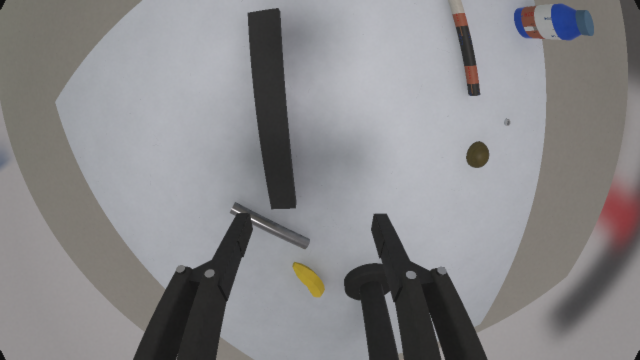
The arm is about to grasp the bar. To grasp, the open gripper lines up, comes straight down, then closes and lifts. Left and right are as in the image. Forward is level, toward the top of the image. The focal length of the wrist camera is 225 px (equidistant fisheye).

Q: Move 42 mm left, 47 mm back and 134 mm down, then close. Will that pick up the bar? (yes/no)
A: yes

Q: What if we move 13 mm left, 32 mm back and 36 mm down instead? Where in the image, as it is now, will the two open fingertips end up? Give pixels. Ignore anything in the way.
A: (253, 225) and (342, 226)

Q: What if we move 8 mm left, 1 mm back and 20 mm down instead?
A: (247, 204) and (353, 205)
